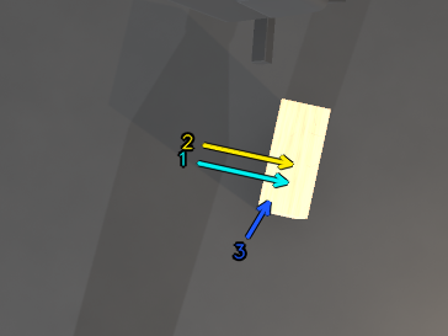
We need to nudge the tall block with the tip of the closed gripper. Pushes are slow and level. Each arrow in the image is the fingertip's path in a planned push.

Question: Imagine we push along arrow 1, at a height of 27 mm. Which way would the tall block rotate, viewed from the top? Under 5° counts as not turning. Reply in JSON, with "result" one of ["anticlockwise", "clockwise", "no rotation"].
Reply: {"result": "anticlockwise"}

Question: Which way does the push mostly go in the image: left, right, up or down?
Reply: right

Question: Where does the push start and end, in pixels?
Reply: From (199, 163) to (285, 182)
